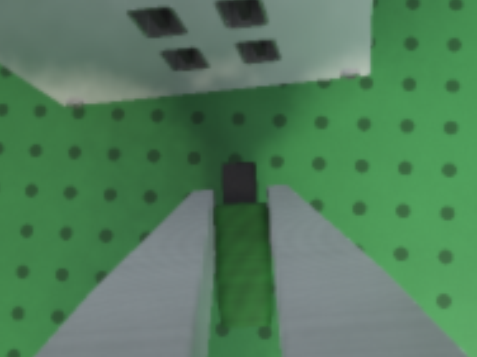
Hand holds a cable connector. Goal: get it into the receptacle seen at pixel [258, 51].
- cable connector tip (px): [239, 168]
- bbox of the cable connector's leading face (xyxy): [221, 161, 256, 174]
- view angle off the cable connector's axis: 80 degrees
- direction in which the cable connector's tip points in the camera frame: [-0.05, -0.99, 0.14]
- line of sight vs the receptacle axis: 71 degrees
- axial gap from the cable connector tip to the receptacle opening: 28.4 mm
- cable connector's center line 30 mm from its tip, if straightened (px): [248, 299]
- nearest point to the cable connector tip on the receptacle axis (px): [267, 168]
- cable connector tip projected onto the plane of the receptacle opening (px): [231, 49]
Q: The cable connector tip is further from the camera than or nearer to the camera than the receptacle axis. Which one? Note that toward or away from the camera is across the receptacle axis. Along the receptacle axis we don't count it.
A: nearer
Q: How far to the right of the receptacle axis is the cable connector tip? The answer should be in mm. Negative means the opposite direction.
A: -6.3
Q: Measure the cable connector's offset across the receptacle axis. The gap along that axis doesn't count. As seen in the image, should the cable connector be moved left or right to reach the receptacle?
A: Right
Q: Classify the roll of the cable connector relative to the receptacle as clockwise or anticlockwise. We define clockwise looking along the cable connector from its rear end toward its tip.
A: clockwise
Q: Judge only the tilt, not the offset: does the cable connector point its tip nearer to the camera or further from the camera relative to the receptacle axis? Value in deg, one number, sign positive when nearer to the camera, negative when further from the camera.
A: 0
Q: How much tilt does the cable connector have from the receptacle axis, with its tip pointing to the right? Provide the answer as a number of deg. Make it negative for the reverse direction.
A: 1
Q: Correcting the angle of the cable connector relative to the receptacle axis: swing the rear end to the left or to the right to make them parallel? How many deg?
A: right, 1 degree
